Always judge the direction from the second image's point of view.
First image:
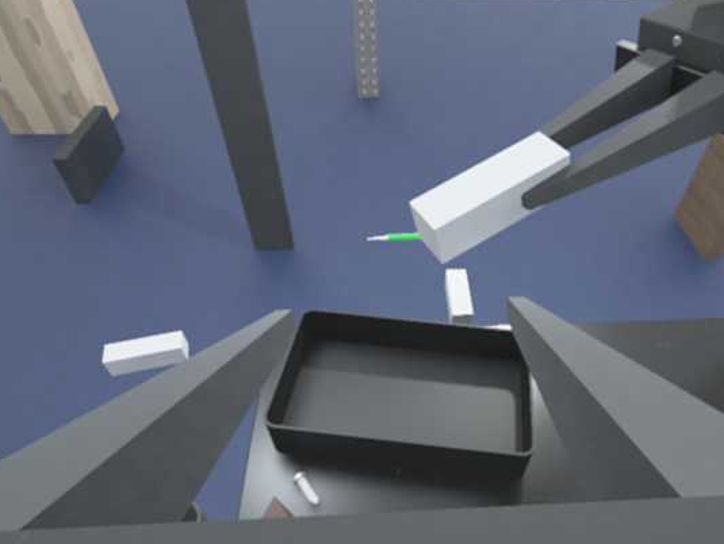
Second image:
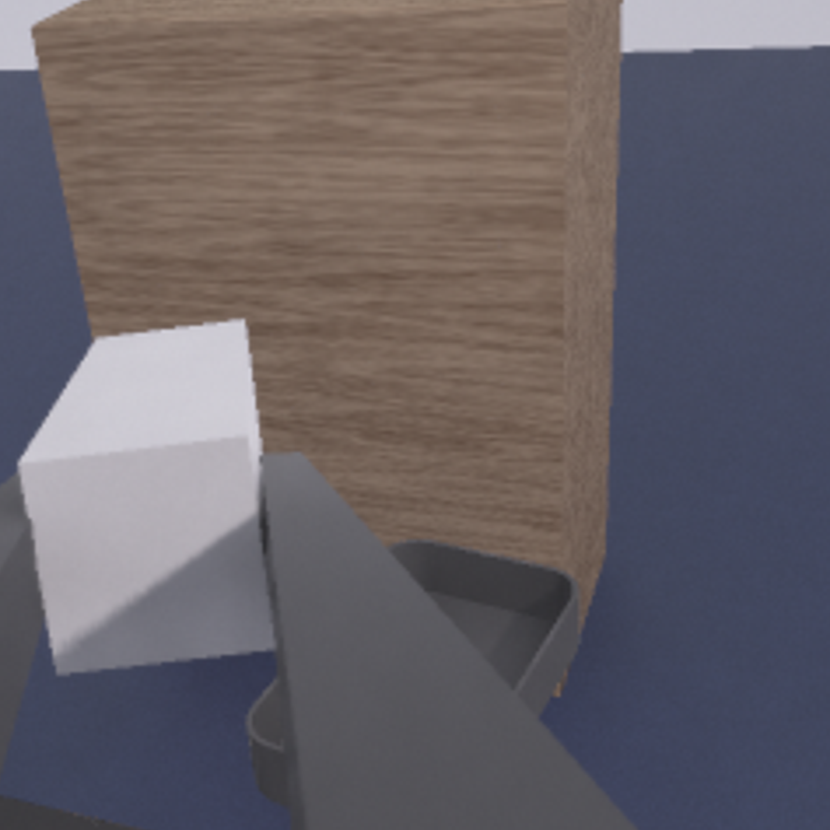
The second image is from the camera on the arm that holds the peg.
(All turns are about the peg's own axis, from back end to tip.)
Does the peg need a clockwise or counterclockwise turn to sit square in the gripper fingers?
Clockwise

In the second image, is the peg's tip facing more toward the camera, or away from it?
Away
